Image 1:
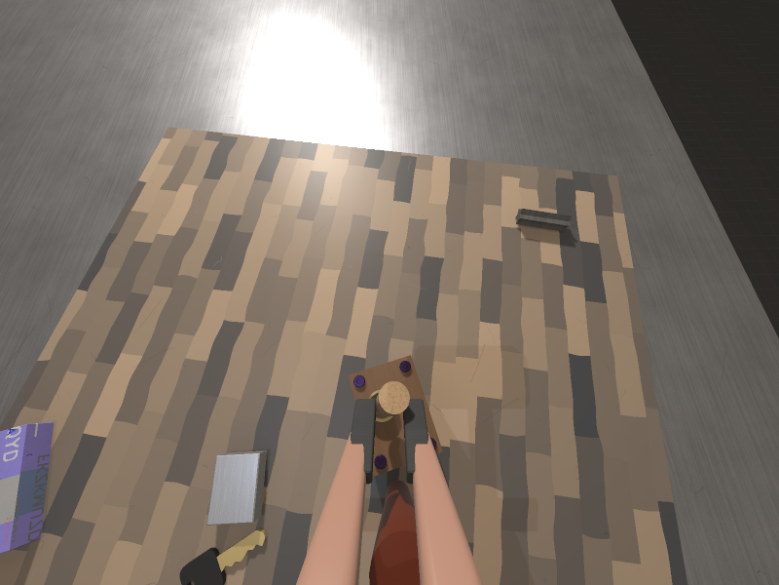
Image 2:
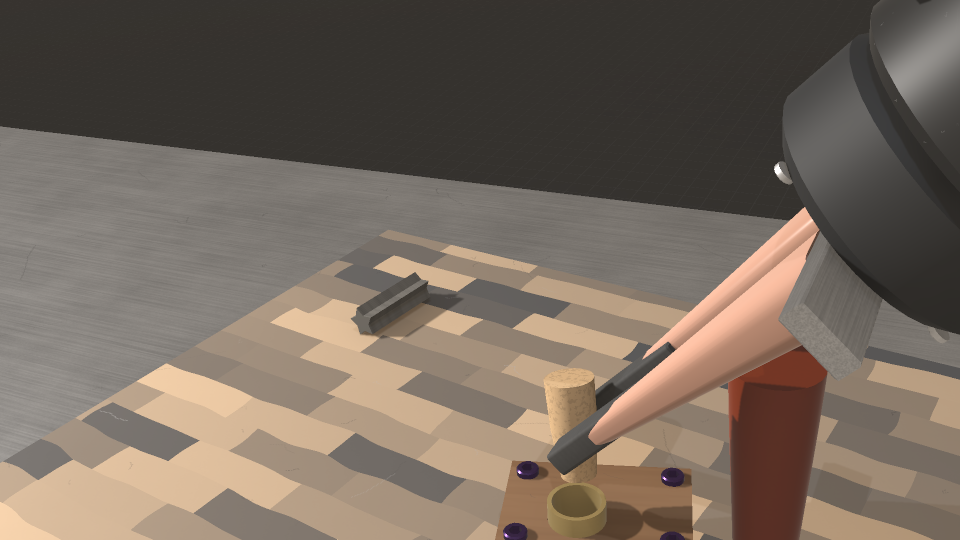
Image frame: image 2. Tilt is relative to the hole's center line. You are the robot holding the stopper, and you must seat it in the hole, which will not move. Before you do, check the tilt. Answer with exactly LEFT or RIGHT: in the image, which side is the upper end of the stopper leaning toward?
LEFT
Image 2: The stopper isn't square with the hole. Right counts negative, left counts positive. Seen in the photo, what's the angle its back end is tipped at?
4°
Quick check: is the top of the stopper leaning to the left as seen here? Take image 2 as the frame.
Yes.
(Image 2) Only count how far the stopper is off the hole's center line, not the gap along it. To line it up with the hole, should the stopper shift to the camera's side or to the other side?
the camera's side
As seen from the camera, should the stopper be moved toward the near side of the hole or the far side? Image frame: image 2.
near
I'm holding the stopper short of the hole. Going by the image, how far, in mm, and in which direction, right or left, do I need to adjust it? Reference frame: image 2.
1 mm, left
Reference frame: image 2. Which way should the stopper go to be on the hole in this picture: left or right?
left
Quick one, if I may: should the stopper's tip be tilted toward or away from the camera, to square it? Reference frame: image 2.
Away
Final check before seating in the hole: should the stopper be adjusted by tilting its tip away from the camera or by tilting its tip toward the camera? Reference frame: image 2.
It should be adjusted by tilting its tip 11° away from the camera.
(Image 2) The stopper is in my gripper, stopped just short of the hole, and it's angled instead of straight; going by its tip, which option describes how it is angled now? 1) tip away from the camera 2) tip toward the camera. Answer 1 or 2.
2
